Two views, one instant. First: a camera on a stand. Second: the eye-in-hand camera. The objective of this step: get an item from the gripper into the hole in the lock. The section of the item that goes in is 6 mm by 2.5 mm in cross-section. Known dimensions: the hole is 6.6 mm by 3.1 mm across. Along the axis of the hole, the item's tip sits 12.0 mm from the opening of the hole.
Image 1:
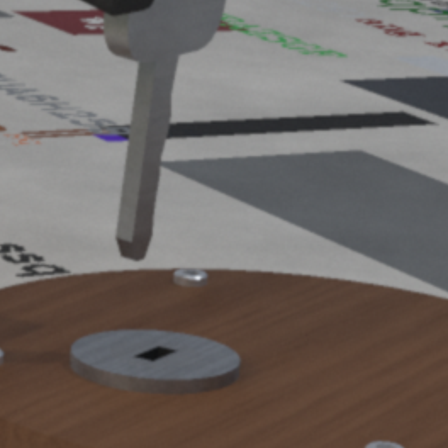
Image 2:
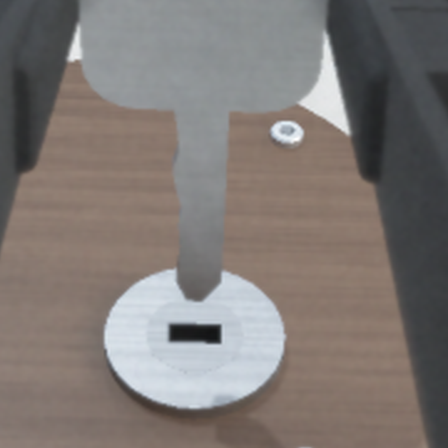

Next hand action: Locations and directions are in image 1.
Swing the item's top 4 degrees left and 2 degrees to the far side, pivoting on its tip. Move the item 4 mm right and 2 mm to the near side. Then slide it straight in.
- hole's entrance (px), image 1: x=155, y=353
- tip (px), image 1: x=132, y=257
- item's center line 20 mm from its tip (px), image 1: x=153, y=107
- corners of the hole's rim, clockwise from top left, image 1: x=132, y=356, x=158, y=346, x=178, y=350, x=153, y=361
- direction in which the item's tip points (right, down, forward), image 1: [-0.16, 0.91, 0.40]
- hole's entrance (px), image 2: x=194, y=333
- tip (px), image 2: x=194, y=293
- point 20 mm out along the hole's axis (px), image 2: x=198, y=216
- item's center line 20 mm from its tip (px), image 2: x=198, y=154
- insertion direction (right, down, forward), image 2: [-0.03, 0.83, 0.56]
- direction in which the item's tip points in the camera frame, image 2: [-0.03, 0.87, 0.49]
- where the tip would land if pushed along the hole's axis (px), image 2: x=192, y=362
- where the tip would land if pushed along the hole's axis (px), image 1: x=127, y=346
